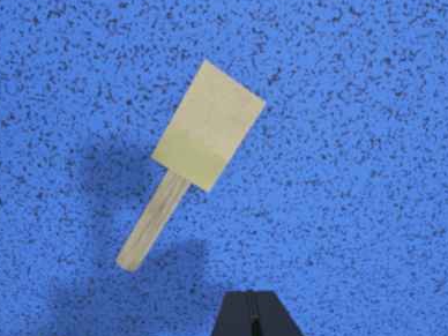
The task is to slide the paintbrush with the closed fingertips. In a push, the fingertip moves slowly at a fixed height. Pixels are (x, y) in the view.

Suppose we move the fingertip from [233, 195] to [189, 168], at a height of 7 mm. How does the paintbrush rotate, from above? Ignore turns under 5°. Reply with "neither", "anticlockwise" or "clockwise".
neither
